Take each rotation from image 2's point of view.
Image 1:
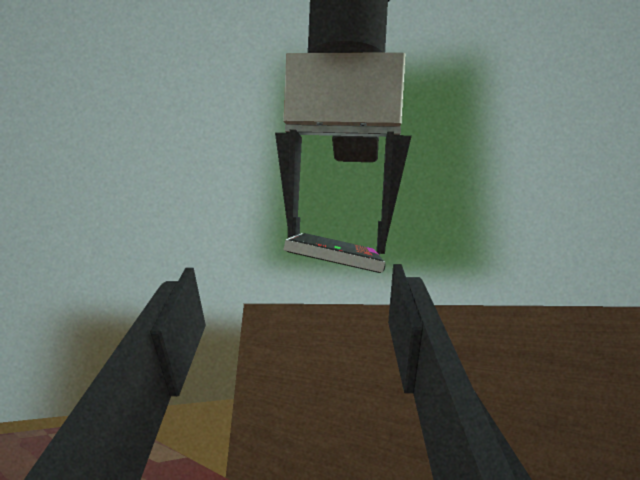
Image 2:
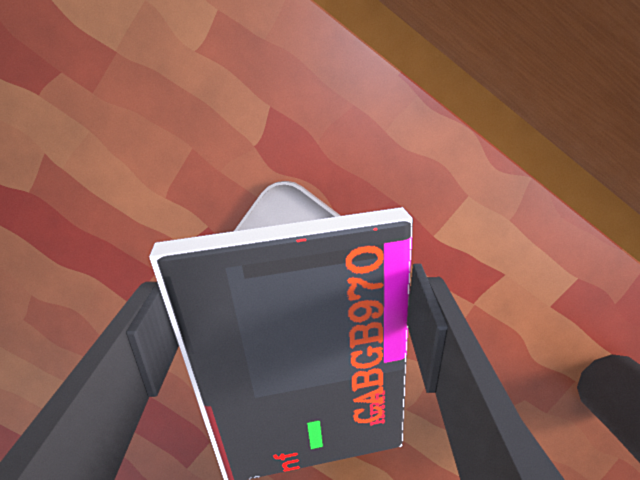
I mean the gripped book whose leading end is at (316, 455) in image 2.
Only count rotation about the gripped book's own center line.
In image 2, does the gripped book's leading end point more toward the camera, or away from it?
Away

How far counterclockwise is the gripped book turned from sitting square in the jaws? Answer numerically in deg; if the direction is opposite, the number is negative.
+10
